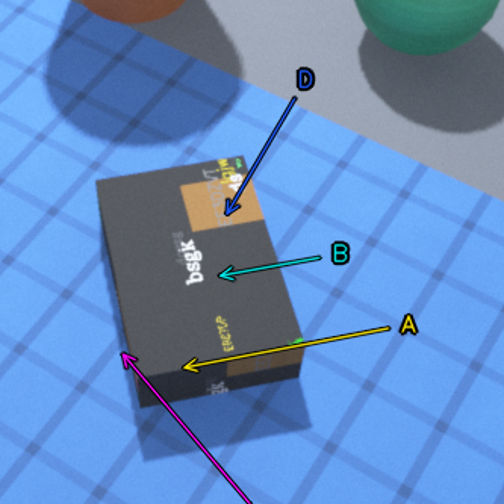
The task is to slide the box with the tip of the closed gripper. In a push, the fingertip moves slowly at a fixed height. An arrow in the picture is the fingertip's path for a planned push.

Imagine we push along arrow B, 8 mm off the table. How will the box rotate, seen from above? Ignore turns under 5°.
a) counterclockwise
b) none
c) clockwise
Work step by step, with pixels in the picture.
The push goes from (319, 257) to (220, 275).
In the picture, it goes mostly left.
The center of mass is at (194, 275). Projected to the push's height, it's at (194, 280).
The push's line passes through the center of mass.
Pushing left, through the center of mass, slides it with almost no turn.
Answer: b
